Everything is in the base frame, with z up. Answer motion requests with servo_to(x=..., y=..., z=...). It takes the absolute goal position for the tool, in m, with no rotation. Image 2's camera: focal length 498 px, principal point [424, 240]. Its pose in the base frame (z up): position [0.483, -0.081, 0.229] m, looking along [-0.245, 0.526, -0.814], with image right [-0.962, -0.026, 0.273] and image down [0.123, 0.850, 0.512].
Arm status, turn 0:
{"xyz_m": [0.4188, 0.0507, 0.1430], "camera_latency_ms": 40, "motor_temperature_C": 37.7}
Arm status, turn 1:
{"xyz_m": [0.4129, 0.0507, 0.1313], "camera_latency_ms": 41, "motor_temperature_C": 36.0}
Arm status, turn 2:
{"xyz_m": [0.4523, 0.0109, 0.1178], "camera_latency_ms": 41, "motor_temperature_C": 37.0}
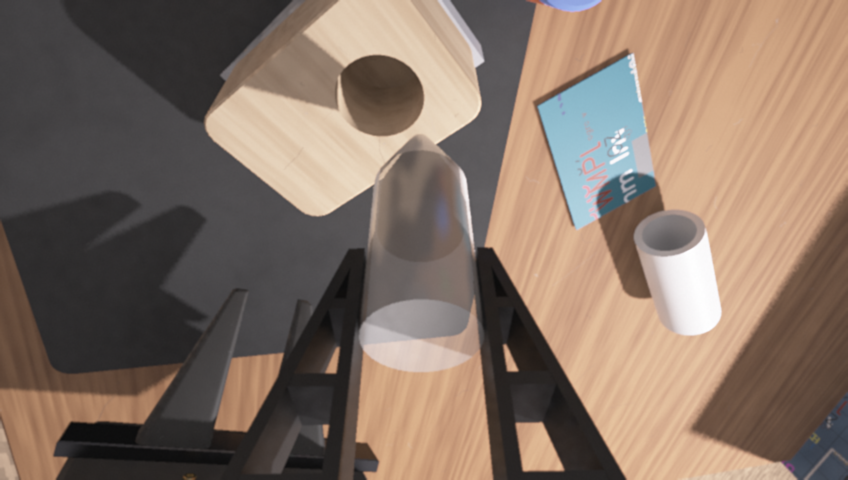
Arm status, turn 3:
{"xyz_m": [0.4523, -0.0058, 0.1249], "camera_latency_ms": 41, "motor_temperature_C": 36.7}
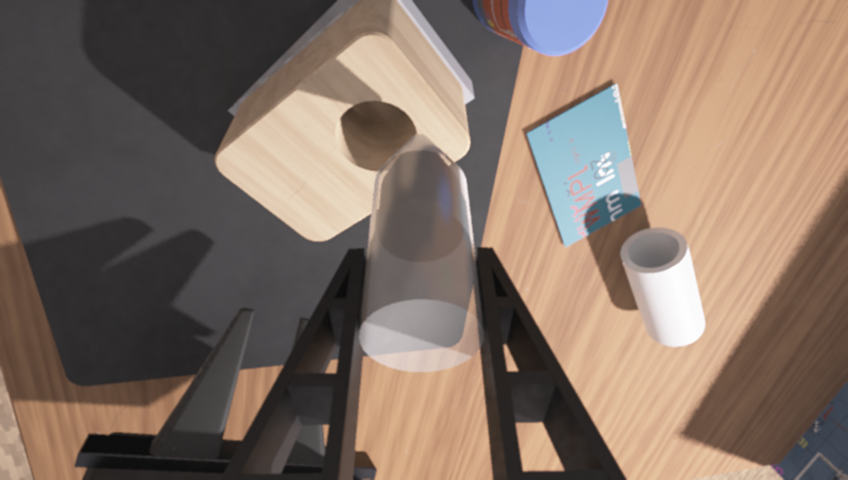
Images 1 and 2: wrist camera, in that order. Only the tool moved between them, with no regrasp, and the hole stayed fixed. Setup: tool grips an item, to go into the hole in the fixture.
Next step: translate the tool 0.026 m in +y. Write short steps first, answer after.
Now at [0.4523, -0.0058, 0.1249]
Move by [0.0000, 0.0260, 0.0000]
x: 0.4523 + 0.0000 = 0.4523
y: -0.0058 + 0.0260 = 0.0202
z: 0.1249 + 0.0000 = 0.1249
=> servo_to(x=0.4523, y=0.0202, z=0.1249)

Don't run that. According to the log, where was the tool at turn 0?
[0.4188, 0.0507, 0.1430]
